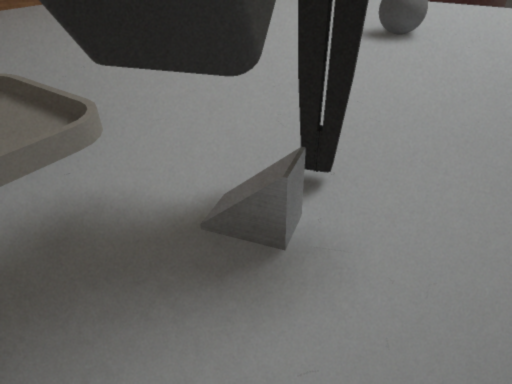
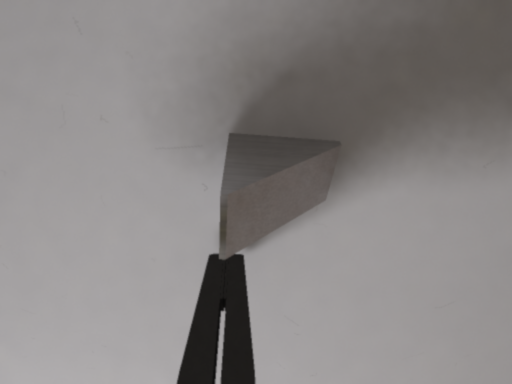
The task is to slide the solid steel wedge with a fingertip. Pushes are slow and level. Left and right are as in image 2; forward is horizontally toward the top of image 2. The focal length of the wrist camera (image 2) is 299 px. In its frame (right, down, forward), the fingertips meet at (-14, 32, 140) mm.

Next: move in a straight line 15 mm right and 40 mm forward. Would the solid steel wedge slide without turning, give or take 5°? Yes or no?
Yes
